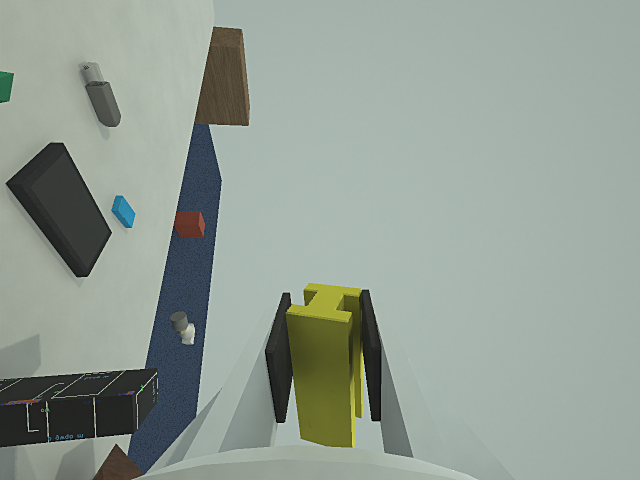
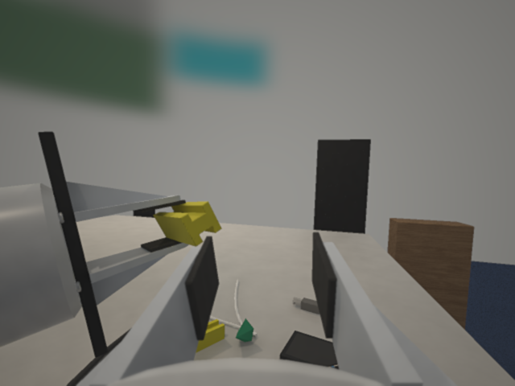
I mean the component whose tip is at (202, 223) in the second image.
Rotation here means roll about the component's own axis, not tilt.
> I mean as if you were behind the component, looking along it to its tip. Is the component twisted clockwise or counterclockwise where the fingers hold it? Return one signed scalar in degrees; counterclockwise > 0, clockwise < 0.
-17
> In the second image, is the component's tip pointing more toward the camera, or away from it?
toward
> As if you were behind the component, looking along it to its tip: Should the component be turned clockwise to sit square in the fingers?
no
